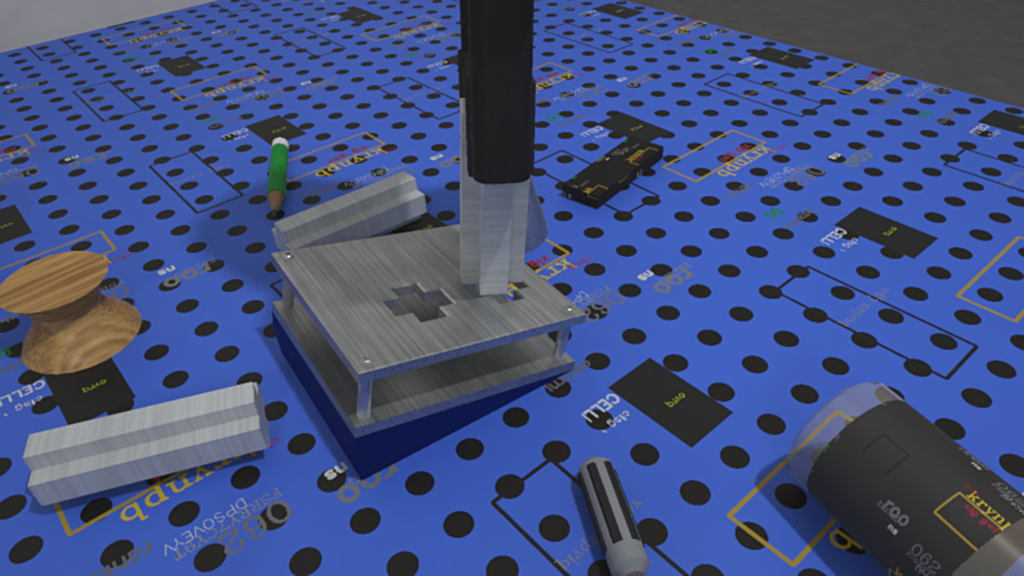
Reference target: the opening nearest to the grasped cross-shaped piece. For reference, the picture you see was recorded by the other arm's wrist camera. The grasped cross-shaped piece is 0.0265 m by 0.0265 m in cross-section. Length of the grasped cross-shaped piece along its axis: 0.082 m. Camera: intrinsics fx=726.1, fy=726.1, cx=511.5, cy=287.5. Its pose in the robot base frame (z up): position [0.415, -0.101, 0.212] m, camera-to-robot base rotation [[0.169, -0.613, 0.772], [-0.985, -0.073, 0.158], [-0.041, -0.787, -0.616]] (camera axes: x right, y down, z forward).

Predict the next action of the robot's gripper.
Swing the grasped cross-shaped piece's back end 5° to the right and 11° further from the camera, pivoting on its tip. Turn it 27° anticlockwise, as seen from its back end. Shift the grasped cross-shaped piece 0.003 m to the right and 0.003 m nearer to the camera. Then guide it straight in.
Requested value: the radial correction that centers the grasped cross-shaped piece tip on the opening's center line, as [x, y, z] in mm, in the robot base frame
[-2.4, -2.9, -0.1]
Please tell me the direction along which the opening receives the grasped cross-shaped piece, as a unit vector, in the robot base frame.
[-0.16, 0.17, -0.97]
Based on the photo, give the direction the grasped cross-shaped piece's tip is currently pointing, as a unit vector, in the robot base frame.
[0.05, 0.10, -0.99]
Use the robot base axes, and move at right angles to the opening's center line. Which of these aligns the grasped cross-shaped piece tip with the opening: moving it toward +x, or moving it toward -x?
-x
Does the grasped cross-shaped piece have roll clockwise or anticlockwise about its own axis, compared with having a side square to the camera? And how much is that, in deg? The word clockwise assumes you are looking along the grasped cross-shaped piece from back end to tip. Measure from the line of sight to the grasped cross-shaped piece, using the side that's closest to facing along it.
6° anticlockwise
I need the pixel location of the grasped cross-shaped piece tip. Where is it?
(490, 275)
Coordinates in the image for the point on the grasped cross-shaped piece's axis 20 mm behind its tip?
(492, 239)
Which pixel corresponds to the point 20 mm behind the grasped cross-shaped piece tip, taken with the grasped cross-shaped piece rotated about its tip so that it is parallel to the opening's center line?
(497, 234)
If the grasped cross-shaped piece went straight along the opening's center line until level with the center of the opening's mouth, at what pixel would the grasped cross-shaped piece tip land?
(489, 281)
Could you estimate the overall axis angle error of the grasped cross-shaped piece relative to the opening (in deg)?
12
